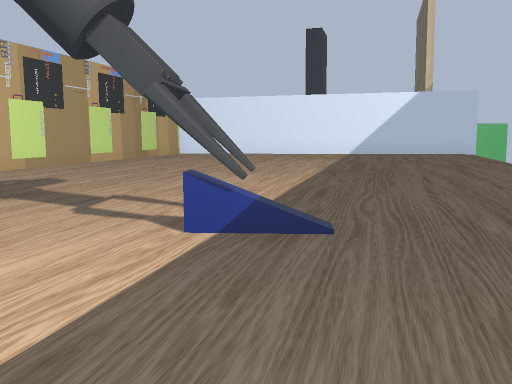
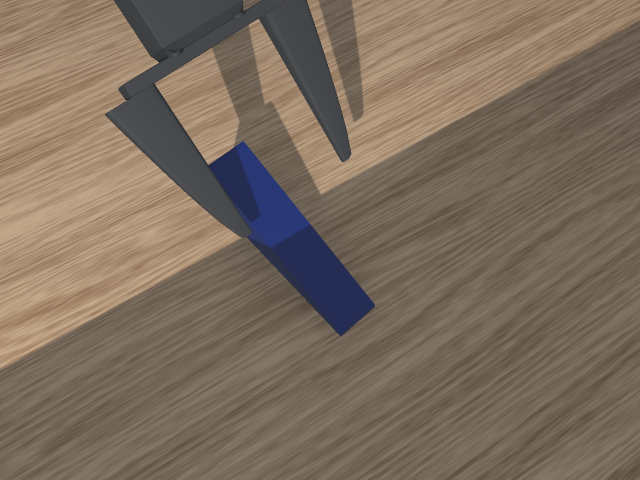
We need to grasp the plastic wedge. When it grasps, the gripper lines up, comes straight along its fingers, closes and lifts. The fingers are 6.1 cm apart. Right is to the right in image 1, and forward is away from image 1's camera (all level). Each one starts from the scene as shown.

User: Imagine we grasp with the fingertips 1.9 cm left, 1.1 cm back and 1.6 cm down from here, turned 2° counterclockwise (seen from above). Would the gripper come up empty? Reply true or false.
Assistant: false

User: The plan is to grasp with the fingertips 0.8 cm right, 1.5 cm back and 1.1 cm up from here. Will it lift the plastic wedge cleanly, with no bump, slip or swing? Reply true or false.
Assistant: false

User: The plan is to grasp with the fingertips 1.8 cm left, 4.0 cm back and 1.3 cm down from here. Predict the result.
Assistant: A finger hits the plastic wedge on the way in.

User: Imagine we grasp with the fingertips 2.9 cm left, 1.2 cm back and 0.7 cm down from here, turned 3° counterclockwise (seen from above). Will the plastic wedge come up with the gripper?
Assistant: Yes

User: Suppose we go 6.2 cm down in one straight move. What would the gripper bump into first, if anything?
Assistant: The table

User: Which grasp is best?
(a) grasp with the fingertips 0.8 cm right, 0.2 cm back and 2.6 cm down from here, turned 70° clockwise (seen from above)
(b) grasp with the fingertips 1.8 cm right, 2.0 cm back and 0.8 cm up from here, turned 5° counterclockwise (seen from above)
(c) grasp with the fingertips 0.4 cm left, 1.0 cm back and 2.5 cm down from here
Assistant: (c)

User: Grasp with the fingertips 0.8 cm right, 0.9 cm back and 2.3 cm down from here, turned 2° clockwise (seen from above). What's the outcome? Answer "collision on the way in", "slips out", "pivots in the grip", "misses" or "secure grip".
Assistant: secure grip
